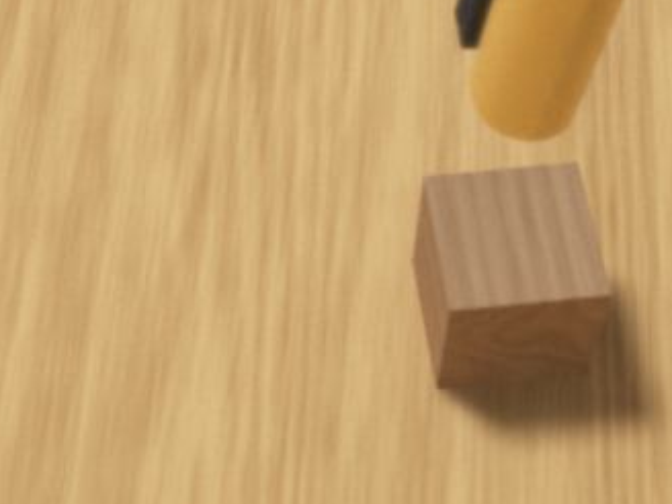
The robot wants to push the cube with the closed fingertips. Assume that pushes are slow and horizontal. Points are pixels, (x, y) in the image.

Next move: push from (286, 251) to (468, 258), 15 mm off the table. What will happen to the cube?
It slides along with almost no turn.
